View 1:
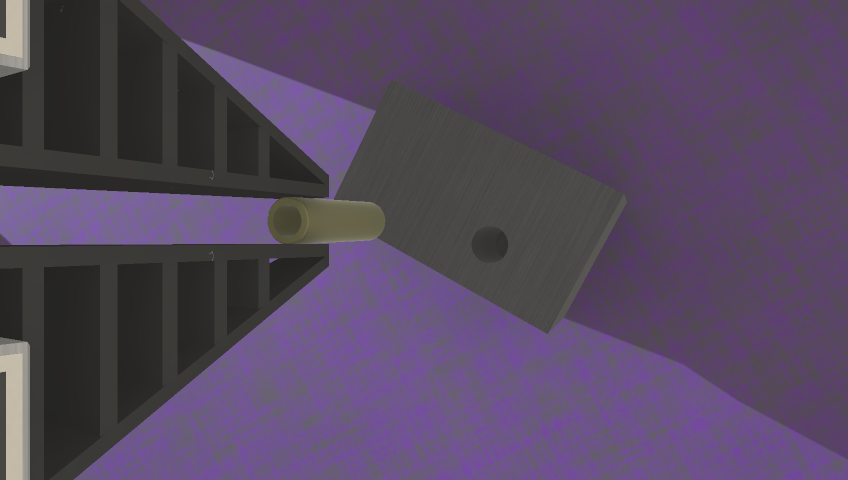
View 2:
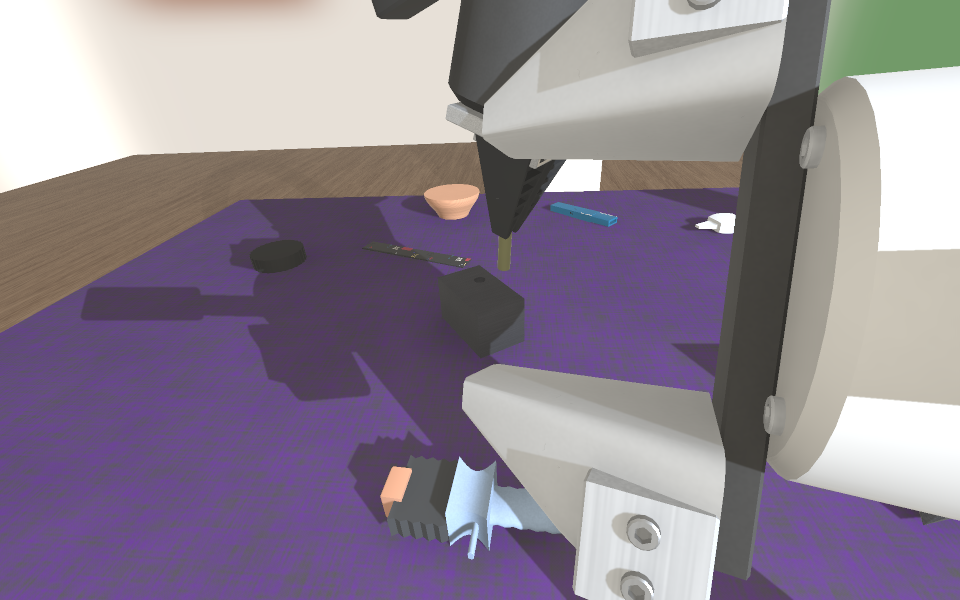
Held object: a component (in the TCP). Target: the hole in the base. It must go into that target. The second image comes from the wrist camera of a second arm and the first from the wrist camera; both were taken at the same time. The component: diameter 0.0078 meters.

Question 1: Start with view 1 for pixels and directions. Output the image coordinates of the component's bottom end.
(367, 221)

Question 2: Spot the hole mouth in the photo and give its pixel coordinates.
(489, 244)

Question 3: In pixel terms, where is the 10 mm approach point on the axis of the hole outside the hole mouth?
(479, 244)

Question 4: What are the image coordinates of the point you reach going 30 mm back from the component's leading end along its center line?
(289, 220)

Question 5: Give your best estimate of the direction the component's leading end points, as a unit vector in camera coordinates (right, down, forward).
[0.35, -0.02, 0.94]

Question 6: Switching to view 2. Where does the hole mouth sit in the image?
(479, 279)

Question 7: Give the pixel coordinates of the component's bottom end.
(503, 267)

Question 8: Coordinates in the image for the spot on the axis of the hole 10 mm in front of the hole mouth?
(478, 266)

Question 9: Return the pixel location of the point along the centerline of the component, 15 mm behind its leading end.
(504, 245)

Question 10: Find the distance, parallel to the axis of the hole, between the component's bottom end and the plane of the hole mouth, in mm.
16 mm

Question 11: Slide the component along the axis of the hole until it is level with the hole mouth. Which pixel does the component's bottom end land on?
(504, 290)

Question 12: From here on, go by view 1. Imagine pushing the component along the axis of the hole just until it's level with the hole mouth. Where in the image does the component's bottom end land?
(393, 223)

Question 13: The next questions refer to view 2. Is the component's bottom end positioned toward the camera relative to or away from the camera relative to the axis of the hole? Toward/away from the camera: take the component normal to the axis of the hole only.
toward

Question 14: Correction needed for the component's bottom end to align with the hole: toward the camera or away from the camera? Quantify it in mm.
away, 16 mm

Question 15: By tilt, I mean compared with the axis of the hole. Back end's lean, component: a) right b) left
a

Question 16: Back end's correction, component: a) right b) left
b
